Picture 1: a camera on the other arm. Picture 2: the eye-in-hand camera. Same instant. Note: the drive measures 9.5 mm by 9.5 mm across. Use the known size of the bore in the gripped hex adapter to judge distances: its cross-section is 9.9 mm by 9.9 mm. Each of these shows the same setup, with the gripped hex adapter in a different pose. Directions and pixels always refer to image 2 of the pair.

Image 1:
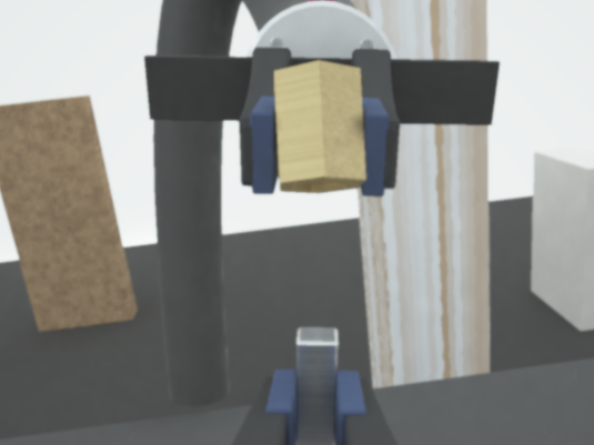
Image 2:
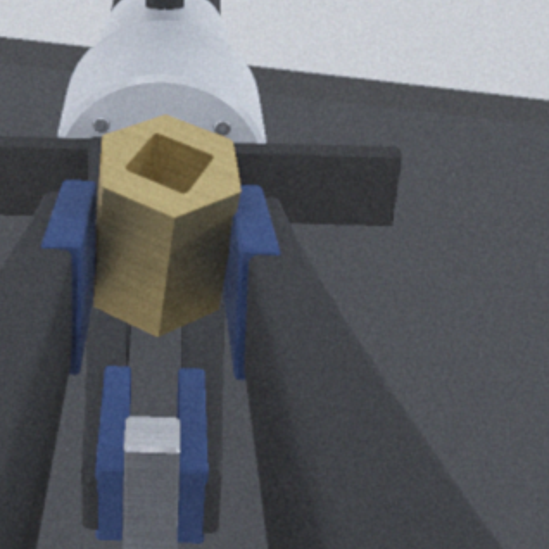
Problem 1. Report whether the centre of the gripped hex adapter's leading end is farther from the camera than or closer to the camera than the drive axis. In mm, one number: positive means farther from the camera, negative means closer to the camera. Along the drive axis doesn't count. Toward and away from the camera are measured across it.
-8.5

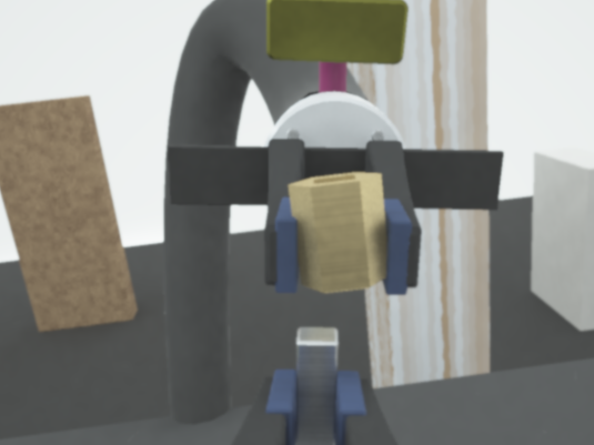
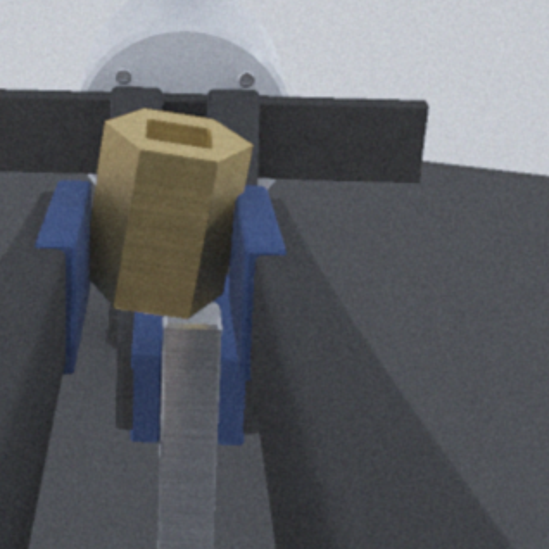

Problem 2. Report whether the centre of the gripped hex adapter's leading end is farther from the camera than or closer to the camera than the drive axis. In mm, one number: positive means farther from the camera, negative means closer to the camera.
-11.6

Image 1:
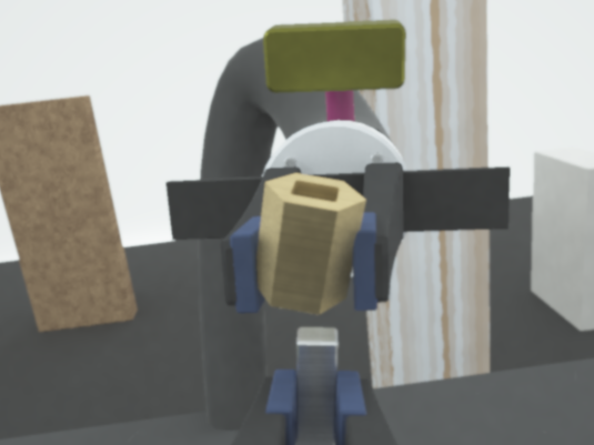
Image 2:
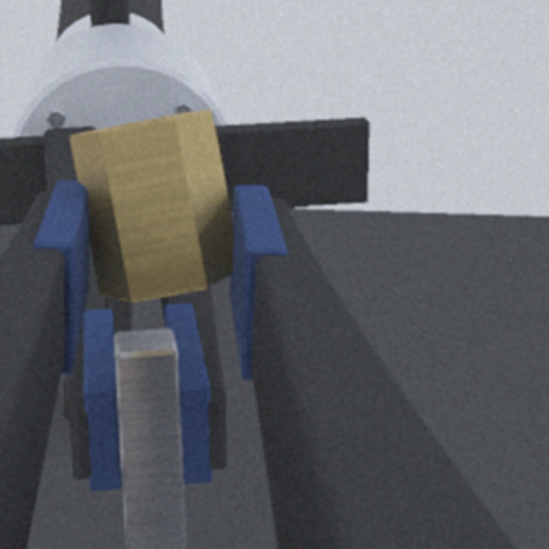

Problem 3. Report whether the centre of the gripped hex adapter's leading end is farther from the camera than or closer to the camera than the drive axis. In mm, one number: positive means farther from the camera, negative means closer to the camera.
-2.3

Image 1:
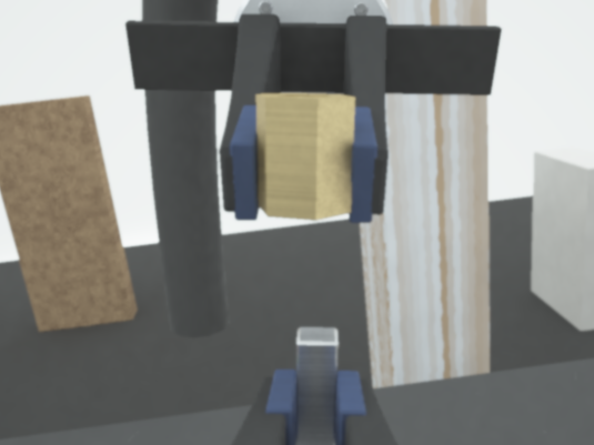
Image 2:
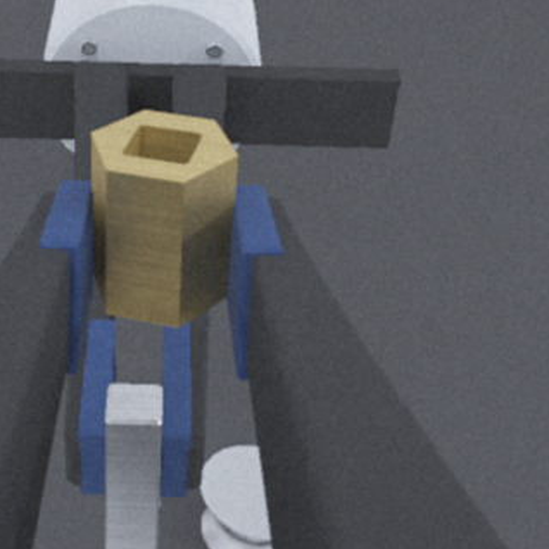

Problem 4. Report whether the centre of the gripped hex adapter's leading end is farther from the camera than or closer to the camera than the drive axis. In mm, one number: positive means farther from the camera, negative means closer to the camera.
-5.2
